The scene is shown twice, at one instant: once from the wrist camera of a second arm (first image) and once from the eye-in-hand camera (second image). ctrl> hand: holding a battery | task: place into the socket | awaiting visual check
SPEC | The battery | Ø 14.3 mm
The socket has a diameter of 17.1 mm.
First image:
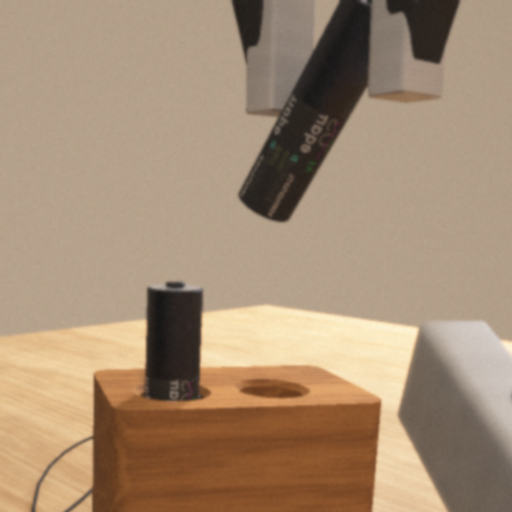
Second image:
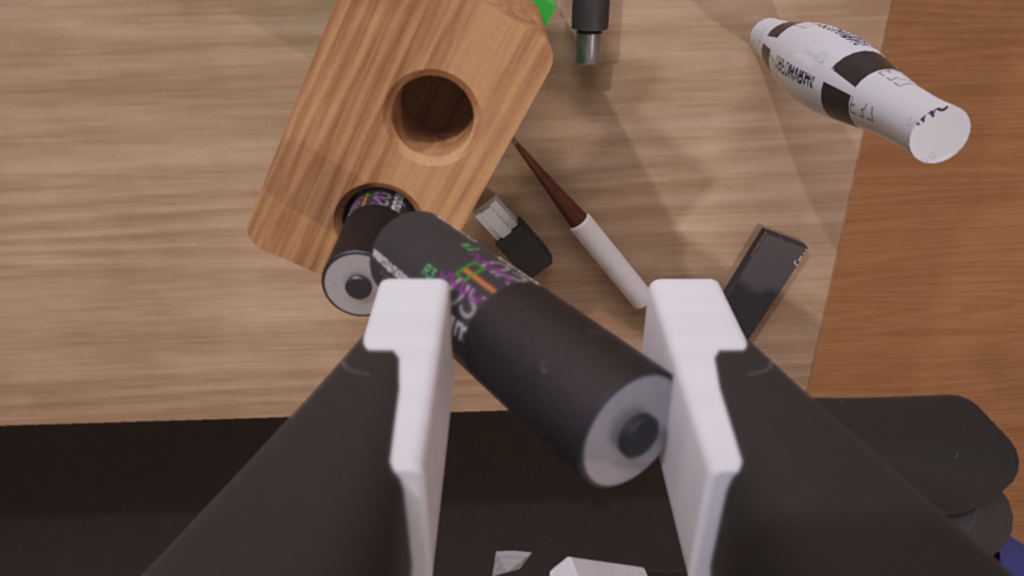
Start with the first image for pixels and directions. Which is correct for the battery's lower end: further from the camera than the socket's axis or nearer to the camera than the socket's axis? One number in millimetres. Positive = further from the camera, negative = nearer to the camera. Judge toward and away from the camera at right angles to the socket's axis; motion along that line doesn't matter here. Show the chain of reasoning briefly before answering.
The first image: tip at (263,207), socket at (270,388)
The second image: tip at (412,254), socket at (432,119)
Let g be the gap along the axis, d the offset away from the first image's camera, and s the offset to the right in the first image
s ≈ -4.4 mm
In the first image it looks 44.6 mm out along the axis: 0.97 g + 0.25 d = 44.6
In the second image it looks 2.5 mm across the axis (right is positive): -0.85 d + 0.53 s = 2.5
Solving: g = 47.4 mm, d = -5.7 mm
=> -5.7
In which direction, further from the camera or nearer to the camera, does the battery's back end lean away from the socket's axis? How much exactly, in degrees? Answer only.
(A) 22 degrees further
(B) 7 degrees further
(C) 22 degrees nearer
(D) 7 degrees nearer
C
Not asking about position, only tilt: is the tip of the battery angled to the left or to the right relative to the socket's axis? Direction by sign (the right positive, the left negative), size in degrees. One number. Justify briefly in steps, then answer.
Tip at (263,207)
30 mm back along its center line: (326,94)
If it were straight, that would be at (269,80)
The difference has a component of 55.9 px to the right
At about 4.4 px/mm, that's 55.9 / 4.4 = 12.7 mm
Its back end leans asin(12.7 / 30) = 25° that way, so its tip points to the left
=> -25
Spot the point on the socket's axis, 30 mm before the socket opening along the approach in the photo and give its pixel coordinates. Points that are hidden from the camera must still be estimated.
(277,275)
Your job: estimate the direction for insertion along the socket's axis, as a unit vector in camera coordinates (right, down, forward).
[-0.02, 0.98, 0.17]
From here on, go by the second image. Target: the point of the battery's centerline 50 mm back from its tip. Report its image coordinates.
(634,432)
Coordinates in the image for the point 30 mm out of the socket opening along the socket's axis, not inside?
(418,169)
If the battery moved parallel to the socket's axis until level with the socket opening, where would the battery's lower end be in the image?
(435,152)
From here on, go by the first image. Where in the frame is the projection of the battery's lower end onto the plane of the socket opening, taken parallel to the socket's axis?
(253,392)
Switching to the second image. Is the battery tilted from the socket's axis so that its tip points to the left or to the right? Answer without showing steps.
left
